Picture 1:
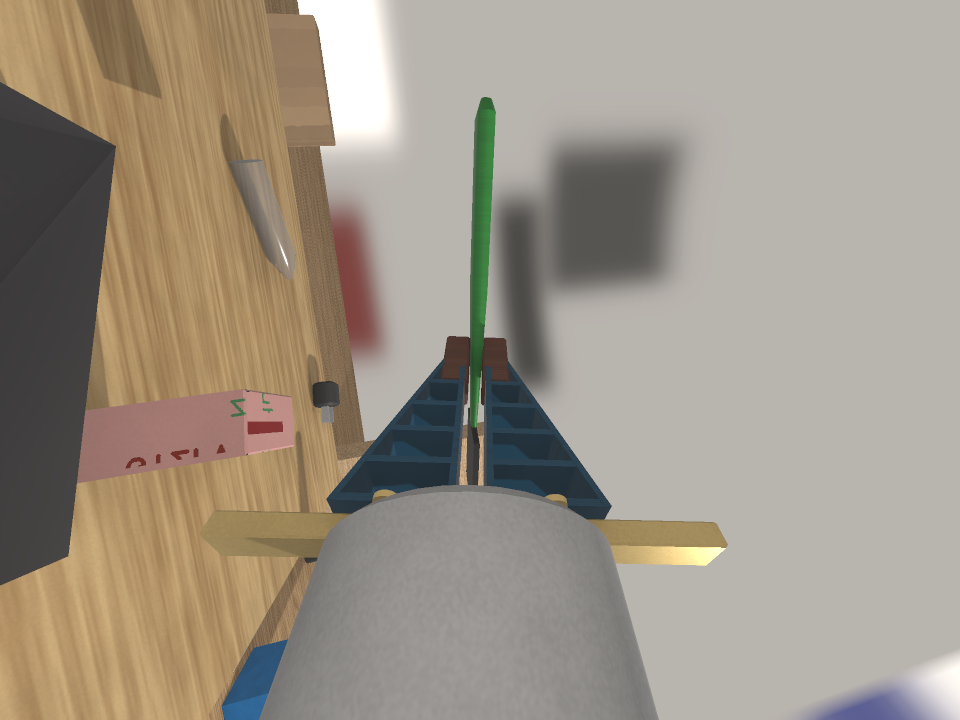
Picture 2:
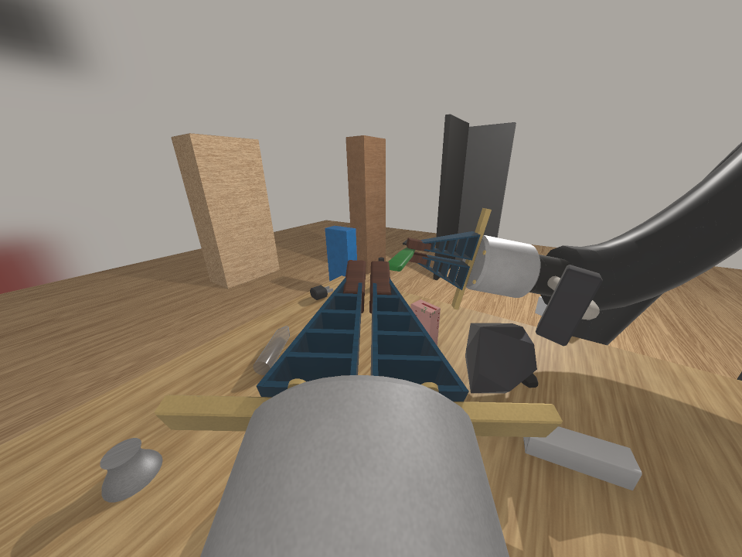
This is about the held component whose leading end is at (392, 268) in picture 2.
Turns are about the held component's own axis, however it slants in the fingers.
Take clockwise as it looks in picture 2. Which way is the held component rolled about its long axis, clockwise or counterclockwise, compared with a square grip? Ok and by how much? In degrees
counterclockwise, 7°
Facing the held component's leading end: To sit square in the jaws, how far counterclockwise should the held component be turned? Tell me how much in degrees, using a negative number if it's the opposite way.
-7
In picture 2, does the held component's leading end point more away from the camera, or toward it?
toward
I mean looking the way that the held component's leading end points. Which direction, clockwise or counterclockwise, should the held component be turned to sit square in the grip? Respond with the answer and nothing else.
counterclockwise
